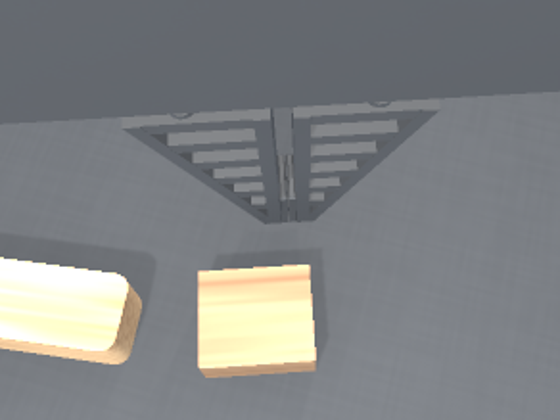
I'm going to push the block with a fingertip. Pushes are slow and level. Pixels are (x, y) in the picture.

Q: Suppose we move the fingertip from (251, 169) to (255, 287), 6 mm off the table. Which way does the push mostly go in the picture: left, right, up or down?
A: down

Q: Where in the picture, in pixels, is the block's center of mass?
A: (257, 321)

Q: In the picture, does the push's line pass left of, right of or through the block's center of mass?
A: Through it

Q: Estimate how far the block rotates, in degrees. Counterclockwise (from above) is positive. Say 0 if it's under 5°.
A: 0
